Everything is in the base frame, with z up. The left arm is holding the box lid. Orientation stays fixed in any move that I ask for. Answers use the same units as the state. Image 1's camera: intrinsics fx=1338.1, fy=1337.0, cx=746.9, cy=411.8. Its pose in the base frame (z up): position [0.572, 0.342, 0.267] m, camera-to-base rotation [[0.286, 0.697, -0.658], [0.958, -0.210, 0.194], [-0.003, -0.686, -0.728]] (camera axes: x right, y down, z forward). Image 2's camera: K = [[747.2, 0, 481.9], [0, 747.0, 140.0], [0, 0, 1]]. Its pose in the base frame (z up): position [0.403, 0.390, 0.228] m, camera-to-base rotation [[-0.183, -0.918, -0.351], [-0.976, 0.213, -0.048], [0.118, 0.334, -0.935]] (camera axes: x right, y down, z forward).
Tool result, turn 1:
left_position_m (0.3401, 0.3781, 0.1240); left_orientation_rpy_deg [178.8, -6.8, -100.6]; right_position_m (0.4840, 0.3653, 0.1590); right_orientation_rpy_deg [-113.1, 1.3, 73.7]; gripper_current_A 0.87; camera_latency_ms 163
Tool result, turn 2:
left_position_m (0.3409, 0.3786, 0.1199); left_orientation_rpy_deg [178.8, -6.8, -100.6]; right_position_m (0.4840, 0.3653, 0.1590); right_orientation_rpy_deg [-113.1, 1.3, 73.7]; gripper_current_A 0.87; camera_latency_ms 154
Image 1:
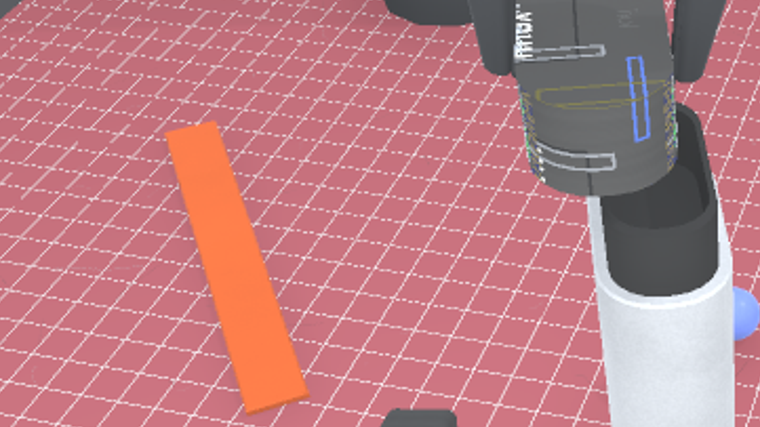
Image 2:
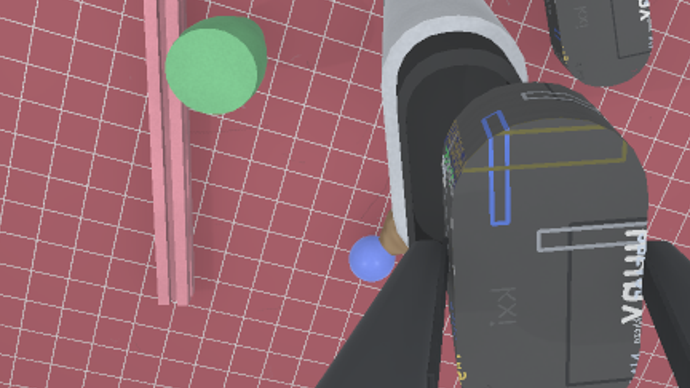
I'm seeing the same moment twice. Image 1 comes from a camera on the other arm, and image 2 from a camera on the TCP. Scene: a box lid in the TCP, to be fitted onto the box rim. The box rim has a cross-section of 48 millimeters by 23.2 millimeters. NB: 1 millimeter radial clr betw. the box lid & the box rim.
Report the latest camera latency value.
154 ms

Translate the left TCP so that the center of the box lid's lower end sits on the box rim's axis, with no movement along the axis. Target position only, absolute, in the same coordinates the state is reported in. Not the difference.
(0.3500, 0.3872, 0.1199)
